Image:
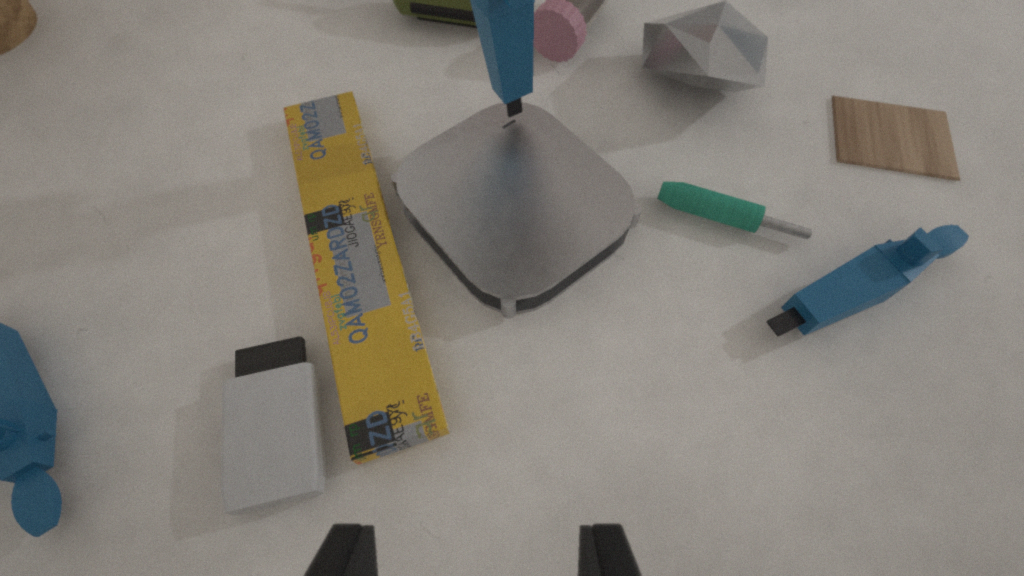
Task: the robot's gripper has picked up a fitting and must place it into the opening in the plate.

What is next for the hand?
Swing the fitting's tail end 5° right and 3° closer to the camera, pivoting on its tip. Roll it 11° counterclockwise, as seen from its tail end. Shift the fitting 2.5 mm left and 2.0 mm closer to the camera. Then push it straight in.

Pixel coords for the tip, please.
[515, 114]

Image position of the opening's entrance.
[508, 124]

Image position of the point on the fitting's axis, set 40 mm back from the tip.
[503, 15]

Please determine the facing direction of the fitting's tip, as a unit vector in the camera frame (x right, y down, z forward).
[0.10, 0.51, 0.85]

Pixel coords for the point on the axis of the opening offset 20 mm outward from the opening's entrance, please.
[508, 82]

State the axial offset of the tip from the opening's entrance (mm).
3.1 mm

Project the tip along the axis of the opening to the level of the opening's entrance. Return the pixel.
[515, 120]
